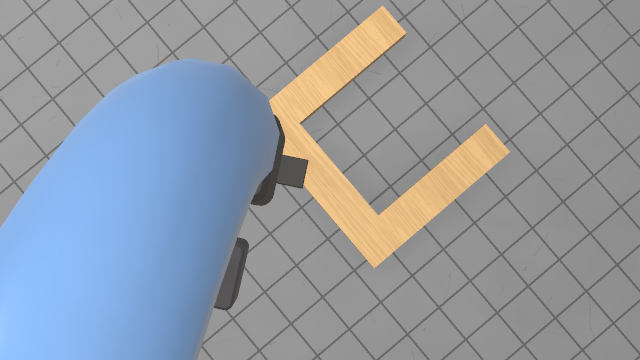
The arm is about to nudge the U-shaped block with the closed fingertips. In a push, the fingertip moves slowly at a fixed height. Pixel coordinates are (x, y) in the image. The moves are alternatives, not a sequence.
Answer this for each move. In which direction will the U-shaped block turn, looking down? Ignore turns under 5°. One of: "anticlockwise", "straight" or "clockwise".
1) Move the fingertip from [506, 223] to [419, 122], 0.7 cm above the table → anticlockwise
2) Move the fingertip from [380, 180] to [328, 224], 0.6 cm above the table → clockwise
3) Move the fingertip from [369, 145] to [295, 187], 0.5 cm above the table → straight
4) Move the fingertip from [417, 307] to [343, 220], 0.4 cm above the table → clockwise
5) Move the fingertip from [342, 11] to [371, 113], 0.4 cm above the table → clockwise
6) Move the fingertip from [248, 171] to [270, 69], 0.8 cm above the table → clockwise
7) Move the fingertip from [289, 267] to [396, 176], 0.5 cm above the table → anticlockwise
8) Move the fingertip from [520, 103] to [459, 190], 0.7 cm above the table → clockwise
